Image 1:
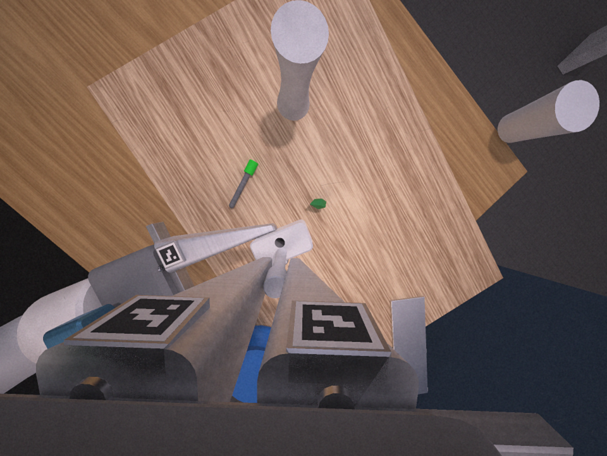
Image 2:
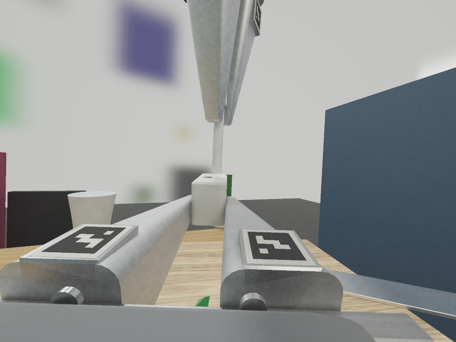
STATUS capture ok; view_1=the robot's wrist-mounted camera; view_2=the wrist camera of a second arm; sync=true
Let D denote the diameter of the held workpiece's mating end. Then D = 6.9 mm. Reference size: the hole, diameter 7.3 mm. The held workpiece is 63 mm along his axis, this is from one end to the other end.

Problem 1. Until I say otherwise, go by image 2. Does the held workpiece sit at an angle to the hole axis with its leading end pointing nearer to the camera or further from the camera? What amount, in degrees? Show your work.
If it were straight, the held workpiece would be seen about 83° from end-on
It's seen about 86° from end-on
Its tail end leans 86 - 83 = 3° further from the camera, so its leading end points nearer to the camera
=> nearer, 3°

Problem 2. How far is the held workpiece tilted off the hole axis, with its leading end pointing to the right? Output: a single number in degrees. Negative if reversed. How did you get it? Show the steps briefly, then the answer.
Leading end at (216, 172)
30 mm back along its center line: (218, 129)
If it were straight, that would be at (217, 129)
The difference has a component of 1.0 px to the right
At about 1.44 px/mm, that's 1.0 / 1.44 = 0.7 mm
Its tail end leans asin(0.7 / 30) = 1° that way, so its leading end points to the left
=> -1

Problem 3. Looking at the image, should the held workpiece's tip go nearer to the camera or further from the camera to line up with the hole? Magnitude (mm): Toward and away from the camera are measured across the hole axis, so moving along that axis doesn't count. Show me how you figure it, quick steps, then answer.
Image 2: leading end at (216, 172), hole at (207, 177)
Image 1: leading end at (281, 252), hole at (279, 242)
Let g be the gap along the axis, d the offset away from image 2's camera, and s the offset to the right in image 2
s ≈ 6.1 mm
In image 2 it looks 3.5 mm out along the axis: 0.99 g + 0.15 d = 3.5
In image 1 it looks 5.2 mm out along the axis: 0.22 g - 0.82 d + 0.53 s = 5.2
Solving: g = 3.7 mm, d = -1.4 mm
=> further, 1.4 mm

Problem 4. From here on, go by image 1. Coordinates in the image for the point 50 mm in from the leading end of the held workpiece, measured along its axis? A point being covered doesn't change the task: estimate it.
(277, 276)

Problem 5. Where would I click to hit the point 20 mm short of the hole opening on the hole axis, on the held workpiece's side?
(276, 249)

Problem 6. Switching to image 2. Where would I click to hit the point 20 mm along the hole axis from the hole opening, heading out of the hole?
(208, 149)

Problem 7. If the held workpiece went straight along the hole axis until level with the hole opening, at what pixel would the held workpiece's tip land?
(216, 177)

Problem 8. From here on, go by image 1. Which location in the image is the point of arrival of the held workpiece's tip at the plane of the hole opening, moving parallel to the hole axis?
(282, 251)
